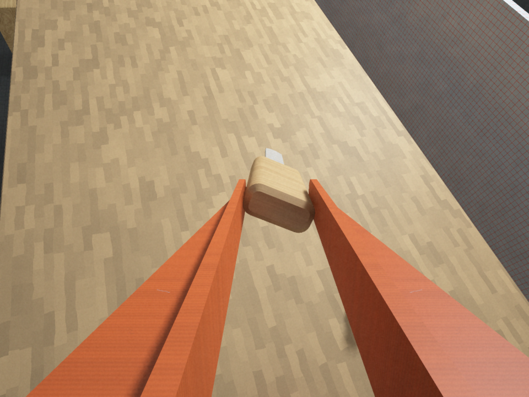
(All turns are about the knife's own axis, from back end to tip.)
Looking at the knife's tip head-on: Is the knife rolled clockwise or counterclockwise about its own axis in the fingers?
Counterclockwise
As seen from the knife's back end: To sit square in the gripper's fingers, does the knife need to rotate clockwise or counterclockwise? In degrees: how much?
Counterclockwise, 22°
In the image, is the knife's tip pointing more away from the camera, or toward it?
Away
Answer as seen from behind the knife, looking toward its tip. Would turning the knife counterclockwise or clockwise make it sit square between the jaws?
Counterclockwise
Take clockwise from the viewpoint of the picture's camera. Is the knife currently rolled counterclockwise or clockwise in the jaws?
Clockwise
